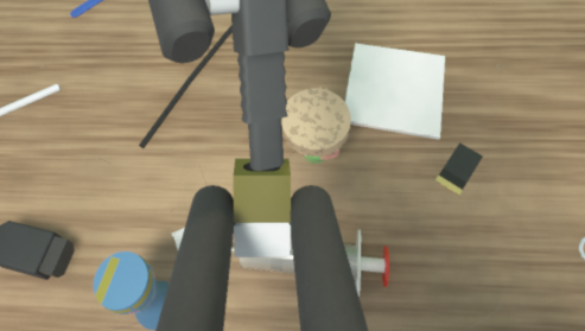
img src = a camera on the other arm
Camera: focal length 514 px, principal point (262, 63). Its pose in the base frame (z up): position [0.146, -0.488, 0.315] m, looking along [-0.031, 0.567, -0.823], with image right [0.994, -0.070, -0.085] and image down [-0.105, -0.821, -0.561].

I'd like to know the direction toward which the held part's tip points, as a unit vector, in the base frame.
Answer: [-0.05, -0.71, -0.71]
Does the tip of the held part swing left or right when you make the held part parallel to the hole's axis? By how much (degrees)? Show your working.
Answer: Tip at (267, 165)
30 mm back along its center line: (260, 47)
If it were straight, that would be at (267, 48)
The difference has a component of 7.2 px left
At about 4.23 px/mm, that's 7.2 / 4.23 = 1.7 mm
Its tail end leans asin(1.7 / 30) = 3° that way, so its tip points right
Answer: Left, 3°
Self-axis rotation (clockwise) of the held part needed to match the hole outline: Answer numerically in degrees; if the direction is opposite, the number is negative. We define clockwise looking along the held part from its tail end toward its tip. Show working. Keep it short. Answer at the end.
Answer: Across its tip, its midline runs from (252, 169) to (282, 162)
Matched to the hole, that would run from (251, 166) to (283, 165)
So it's rolled about 23° counterclockwise
Answer: 23
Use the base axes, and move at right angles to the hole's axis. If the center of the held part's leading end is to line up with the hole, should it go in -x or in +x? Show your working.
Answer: Move right ≈ -1.4 mm, along [0.99, -0.07, -0.08]
Move away from the camera ≈ 5.5 mm, along [0.00, 0.75, -0.66]
x: -1.4 × 0.99 + 5.5 × 0.0 = -1.4 mm
Answer: -x
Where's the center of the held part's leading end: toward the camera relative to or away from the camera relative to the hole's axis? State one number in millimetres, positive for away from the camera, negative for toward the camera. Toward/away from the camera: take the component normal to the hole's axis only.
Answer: -5.5
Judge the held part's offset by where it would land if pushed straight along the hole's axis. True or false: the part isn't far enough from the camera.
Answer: True
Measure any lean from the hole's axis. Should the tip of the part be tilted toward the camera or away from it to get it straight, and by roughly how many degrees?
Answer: Away from the camera, 4°
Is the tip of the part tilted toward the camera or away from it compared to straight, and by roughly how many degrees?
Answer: Toward the camera, 4°
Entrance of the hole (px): (262, 166)
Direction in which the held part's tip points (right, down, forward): [0.06, 0.98, 0.18]
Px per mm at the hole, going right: 3.8
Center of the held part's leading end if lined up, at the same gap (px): (262, 156)
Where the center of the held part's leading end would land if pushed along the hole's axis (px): (267, 176)
